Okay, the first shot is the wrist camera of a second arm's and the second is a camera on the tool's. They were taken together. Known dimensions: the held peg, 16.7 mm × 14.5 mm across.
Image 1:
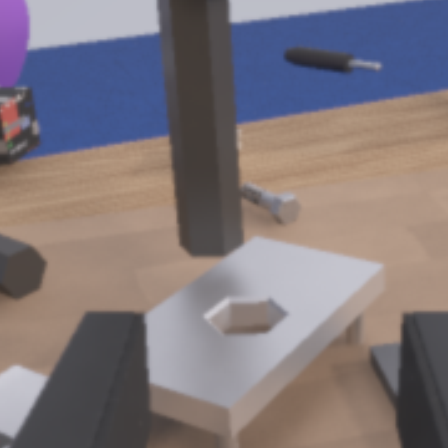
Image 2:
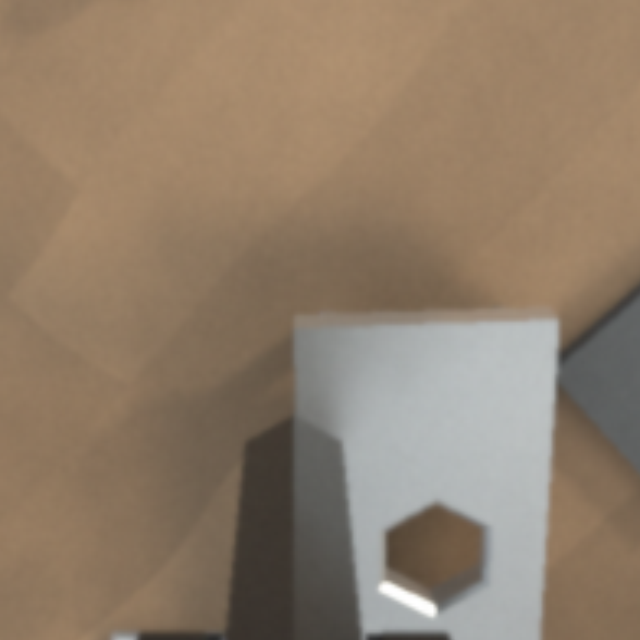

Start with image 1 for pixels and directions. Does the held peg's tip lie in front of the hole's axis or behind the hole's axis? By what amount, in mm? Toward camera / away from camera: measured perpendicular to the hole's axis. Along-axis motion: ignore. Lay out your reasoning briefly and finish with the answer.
Image 1: leading end at (211, 244), hole at (246, 315)
Image 2: leading end at (293, 468), hole at (435, 558)
Let g be the gap along the axis, d the offset away from image 1's camera, and s the offset to the right in image 1
s ≈ -7.2 mm
In image 1 it looks 18.6 mm out along the axis: 0.87 g + 0.49 d + 0.01 s = 18.6
In image 2 it looks -17.9 mm out along the axis: 0.44 g - 0.83 d - 0.35 s = -17.9
Solving: g = 5.9 mm, d = 27.7 mm
Answer: Behind, 27.7 mm

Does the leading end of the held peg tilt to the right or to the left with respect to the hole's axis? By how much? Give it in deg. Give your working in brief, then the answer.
Leading end at (211, 244)
50 mm back along its center line: (196, 50)
If it were straight, that would be at (195, 50)
The difference has a component of 1.0 px to the right
At about 4.3 px/mm, that's 1.0 / 4.3 = 0.2 mm
Its tail end leans asin(0.2 / 50) = 0° that way
Answer: 0°

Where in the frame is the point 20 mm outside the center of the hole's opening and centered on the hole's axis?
(241, 237)

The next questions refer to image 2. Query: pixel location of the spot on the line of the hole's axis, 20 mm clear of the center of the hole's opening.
(449, 617)

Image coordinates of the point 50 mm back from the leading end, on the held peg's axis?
(293, 624)

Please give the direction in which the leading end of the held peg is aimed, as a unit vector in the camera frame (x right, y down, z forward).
[0.00, -0.43, 0.90]

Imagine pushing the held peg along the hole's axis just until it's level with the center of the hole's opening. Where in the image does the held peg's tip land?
(293, 454)

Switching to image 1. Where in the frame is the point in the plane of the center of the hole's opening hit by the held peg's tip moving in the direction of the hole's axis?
(213, 264)
